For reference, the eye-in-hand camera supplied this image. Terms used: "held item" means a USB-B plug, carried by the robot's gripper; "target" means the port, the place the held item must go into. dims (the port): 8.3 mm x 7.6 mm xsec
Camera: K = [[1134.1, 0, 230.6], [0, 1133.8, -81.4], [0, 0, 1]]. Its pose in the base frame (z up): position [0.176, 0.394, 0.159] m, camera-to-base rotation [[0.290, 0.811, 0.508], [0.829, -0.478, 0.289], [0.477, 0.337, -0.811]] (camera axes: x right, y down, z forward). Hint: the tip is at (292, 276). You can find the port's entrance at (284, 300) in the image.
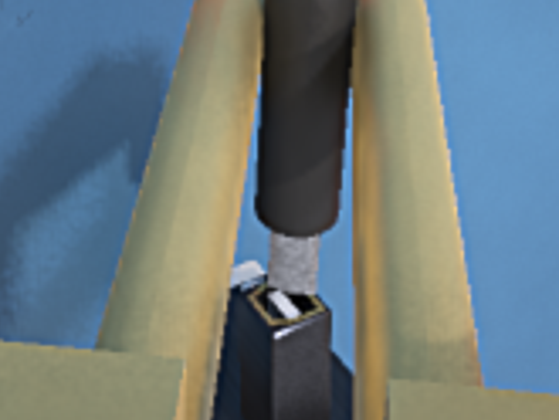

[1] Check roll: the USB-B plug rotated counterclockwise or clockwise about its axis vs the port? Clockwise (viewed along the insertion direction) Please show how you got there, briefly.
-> Across its tip, its midline runs from (268, 274) to (316, 278)
Matched to the port, that would run from (271, 283) to (312, 269)
So it's rolled about 34° clockwise
Answer: Clockwise
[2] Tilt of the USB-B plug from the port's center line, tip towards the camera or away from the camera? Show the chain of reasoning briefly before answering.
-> If it were straight, the USB-B plug would be seen about 49° from end-on
It's seen about 51° from end-on
Its back end leans 51 - 49 = 2° away from the camera, so its tip points towards the camera
Answer: Towards
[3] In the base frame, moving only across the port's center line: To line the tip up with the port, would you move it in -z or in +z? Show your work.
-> Move right ≈ -1.2 mm, along [0.26, 0.82, 0.52]
Move away from the camera ≈ 2.2 mm, along [0.16, 0.49, -0.86]
z: -1.2 × 0.52 + 2.2 × -0.86 = -2.5 mm
Answer: -z
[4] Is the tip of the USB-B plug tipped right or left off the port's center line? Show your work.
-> Tip at (292, 276)
30 mm back along its center line: (303, 104)
If it were straight, that would be at (292, 107)
The difference has a component of 11.7 px right
At about 7.08 px/mm, that's 11.7 / 7.08 = 1.7 mm
Its back end leans asin(1.7 / 30) = 3° that way, so its tip points left
Answer: Left
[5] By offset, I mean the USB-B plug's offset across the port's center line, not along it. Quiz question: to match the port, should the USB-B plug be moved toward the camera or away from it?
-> Away from it
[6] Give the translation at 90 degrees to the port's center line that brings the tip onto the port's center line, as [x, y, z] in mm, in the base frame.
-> [0.0, 0.1, -2.5]
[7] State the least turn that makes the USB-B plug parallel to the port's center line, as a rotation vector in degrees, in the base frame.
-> [0, 0, 4]
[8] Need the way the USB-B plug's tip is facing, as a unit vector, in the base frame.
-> [0.93, -0.37, 0.00]
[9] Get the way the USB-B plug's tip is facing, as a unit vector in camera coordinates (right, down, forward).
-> [-0.03, 0.93, 0.37]
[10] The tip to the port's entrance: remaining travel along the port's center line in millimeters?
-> 6.7 mm
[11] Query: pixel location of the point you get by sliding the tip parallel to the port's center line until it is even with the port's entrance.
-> (292, 310)
